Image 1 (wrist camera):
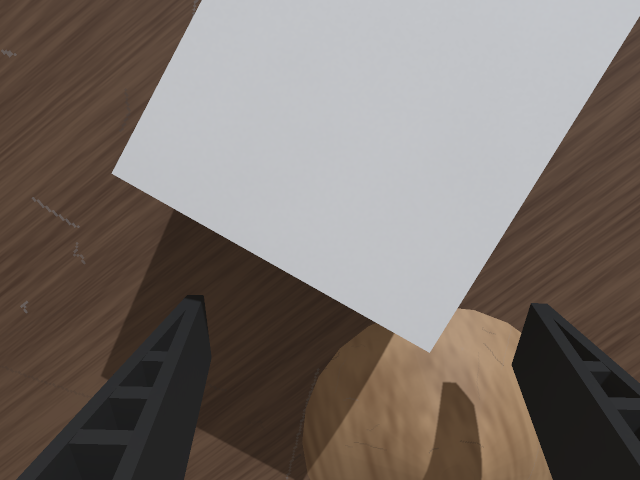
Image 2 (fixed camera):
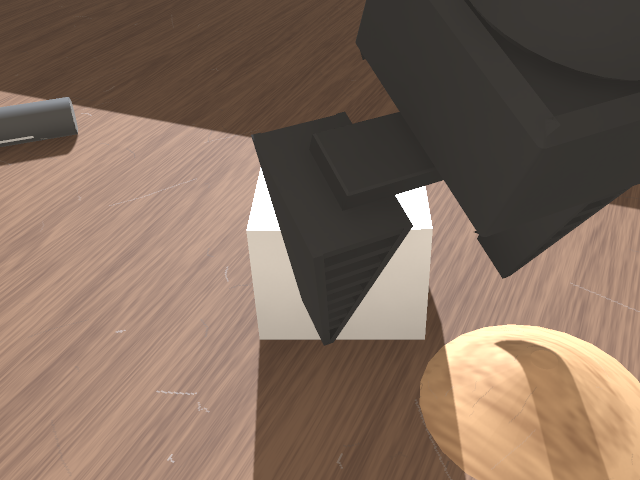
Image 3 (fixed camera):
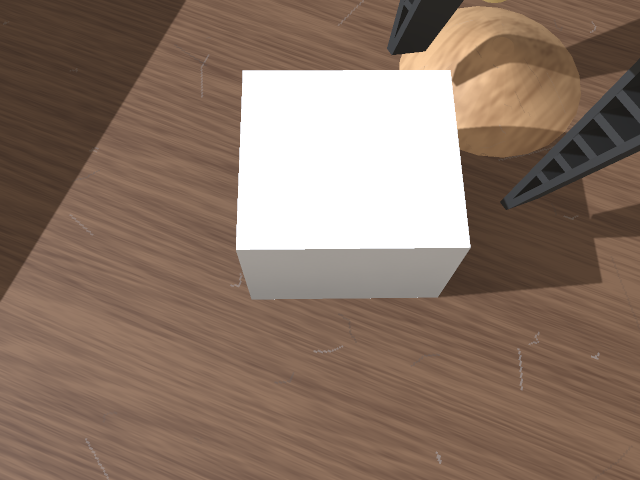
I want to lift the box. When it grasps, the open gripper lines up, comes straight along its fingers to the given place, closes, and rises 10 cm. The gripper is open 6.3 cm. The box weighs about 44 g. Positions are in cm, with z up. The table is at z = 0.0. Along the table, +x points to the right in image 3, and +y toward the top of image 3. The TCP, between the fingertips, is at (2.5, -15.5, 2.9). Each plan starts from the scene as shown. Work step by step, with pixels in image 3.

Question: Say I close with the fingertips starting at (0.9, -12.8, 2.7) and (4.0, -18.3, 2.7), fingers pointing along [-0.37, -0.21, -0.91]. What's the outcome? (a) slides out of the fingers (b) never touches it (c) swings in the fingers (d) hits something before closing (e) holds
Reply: Open fingertips: (406, 57) and (512, 199)
Their height above the table: 2.7 cm
Way in: clear.
The fingers overlap it by 1.3 cm from their tips.
They meet a corner or a slope.
That's too steep for friction to hold.
Answer: a

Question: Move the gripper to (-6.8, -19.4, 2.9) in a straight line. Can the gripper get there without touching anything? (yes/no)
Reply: Path of the gripper's tip: (459, 121) to (165, 228)
Height above the table: 2.9 cm to 2.9 cm
After 1.6 cm, a finger hits the box at (453, 220).
Answer: no
